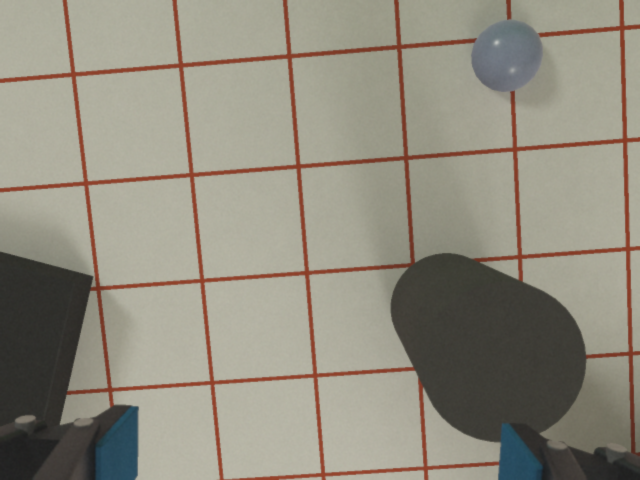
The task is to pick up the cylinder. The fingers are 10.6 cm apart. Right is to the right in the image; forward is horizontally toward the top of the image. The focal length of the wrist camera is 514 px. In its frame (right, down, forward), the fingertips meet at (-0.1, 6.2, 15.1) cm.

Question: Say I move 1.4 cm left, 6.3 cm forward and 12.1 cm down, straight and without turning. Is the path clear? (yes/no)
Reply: no

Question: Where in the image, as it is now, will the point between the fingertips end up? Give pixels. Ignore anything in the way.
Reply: (295, 216)
